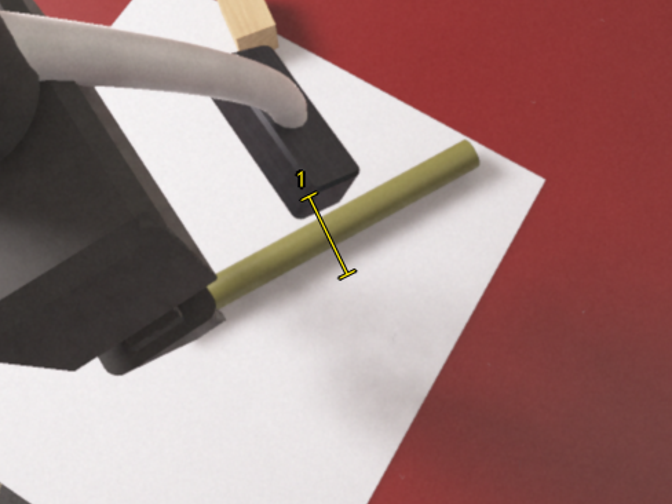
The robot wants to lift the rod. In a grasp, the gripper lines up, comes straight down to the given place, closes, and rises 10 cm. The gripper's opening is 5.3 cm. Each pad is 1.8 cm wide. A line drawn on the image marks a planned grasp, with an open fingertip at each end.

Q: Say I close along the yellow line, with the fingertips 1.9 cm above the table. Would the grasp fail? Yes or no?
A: Yes
